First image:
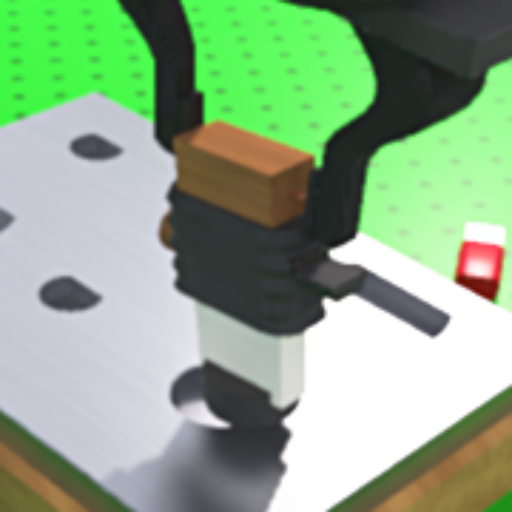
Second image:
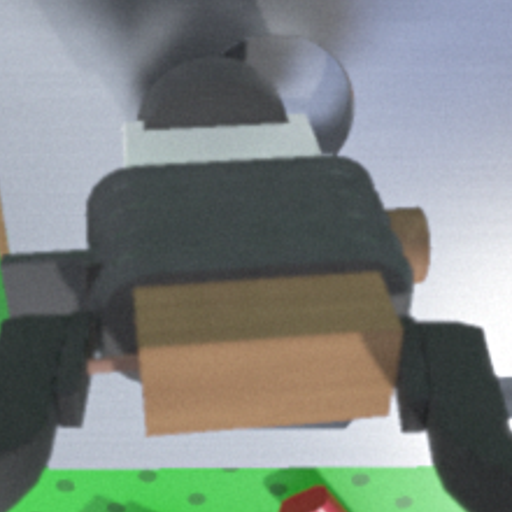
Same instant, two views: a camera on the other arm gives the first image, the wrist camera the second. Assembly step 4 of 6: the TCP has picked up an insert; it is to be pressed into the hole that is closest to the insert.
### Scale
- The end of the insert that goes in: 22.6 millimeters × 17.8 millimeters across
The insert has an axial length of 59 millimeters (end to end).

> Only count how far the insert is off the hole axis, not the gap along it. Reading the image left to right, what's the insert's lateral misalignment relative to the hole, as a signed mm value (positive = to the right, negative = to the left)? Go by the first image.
+7.6 mm
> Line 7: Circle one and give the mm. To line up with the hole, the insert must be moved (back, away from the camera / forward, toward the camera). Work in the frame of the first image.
Back, away from the camera, 6.0 mm
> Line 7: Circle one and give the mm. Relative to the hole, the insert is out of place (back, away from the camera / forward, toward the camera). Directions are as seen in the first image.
Forward, toward the camera, 6.0 mm
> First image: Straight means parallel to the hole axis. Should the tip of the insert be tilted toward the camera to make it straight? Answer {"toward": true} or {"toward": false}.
{"toward": false}
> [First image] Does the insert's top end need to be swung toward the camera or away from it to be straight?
The top end needs to be swung toward the camera.
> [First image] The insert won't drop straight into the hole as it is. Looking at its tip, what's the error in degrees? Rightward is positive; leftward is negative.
+4.5°
